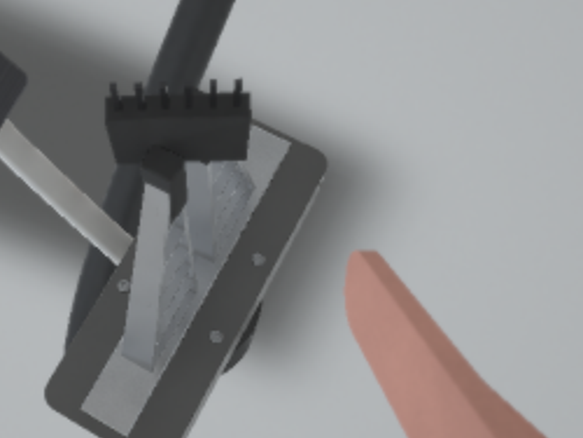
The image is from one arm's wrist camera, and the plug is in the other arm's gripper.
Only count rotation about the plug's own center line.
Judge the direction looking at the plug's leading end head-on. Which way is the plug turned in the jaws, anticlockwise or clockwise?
anticlockwise

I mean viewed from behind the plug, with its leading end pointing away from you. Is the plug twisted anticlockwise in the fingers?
no

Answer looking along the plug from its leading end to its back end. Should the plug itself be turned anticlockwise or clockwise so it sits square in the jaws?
clockwise
